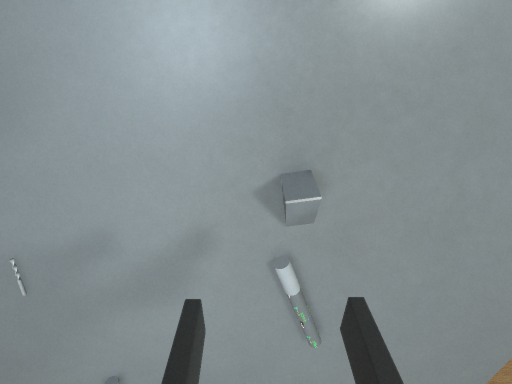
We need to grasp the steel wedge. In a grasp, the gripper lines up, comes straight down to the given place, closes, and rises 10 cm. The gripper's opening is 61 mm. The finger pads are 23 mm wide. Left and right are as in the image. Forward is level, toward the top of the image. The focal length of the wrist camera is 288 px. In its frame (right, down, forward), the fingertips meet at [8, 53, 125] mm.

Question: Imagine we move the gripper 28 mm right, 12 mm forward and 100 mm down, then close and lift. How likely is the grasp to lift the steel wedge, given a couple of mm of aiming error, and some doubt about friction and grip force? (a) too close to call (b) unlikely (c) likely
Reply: a

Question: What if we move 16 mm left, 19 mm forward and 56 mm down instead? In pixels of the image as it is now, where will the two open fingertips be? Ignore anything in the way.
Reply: [184, 206] and [292, 205]

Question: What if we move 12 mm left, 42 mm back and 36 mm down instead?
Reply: [198, 306] and [297, 305]

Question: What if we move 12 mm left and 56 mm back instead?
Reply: [190, 381] and [304, 379]

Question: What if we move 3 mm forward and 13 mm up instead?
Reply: [198, 340] and [354, 337]

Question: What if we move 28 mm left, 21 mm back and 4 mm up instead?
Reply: [144, 353] and [277, 351]

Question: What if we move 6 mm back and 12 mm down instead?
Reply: [208, 302] and [334, 300]

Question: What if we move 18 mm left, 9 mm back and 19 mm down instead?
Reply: [173, 293] and [294, 292]

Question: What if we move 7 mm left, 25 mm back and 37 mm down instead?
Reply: [204, 286] and [308, 284]
